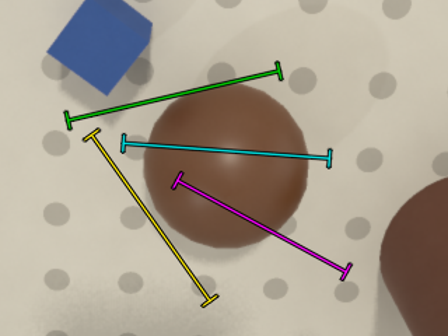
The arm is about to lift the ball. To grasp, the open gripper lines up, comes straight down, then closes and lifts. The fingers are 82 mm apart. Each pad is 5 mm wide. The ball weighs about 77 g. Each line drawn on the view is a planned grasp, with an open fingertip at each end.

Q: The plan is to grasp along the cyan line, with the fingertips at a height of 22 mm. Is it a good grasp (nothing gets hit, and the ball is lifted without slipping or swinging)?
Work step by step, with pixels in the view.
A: Open fingertips: (123, 143) and (329, 158)
Way in: clear.
The fingers overlap it by 40 mm from their tips.
Width at the pads: 62 mm
Once gripped, the pads press on it head-on.
Weight: about 77 g
Center of mass: (225, 164), 2 mm horizontally from the middle of where it's gripped
The pads can hold that.
Answer: Yes
